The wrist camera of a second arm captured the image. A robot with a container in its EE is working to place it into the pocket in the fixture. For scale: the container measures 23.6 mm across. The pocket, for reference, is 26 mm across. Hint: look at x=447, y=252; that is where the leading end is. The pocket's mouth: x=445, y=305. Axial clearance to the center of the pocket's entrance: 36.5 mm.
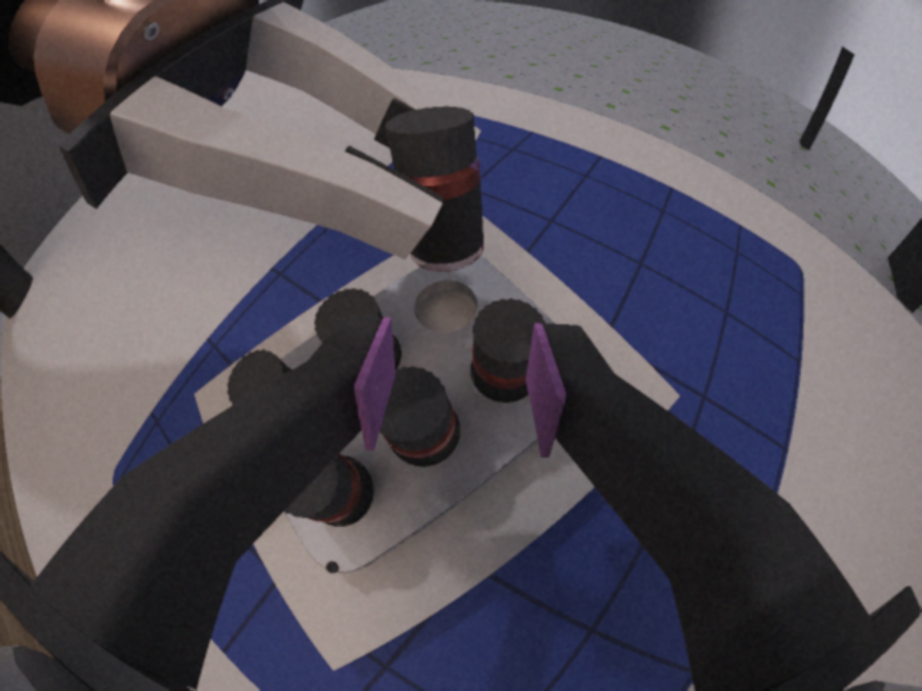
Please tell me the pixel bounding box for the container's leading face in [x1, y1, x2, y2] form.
[417, 234, 478, 272]

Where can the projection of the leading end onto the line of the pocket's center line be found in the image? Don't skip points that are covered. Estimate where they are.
x=435, y=242

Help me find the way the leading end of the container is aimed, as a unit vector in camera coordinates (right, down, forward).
[0.08, 0.60, 0.79]

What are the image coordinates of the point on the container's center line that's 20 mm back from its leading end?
x=440, y=198

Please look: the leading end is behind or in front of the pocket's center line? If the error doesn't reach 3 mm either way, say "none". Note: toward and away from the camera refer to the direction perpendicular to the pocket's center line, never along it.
In front

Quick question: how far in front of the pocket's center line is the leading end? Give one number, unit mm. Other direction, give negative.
4.9

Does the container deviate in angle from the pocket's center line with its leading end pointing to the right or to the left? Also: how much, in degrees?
0°

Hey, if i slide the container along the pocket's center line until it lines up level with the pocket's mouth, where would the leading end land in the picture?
x=455, y=313

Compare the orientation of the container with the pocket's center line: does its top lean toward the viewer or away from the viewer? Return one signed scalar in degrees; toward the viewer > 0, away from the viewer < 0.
-9

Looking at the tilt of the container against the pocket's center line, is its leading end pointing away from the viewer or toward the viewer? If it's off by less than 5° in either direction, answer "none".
Toward

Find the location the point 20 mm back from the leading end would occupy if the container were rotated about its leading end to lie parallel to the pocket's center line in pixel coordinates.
x=441, y=204
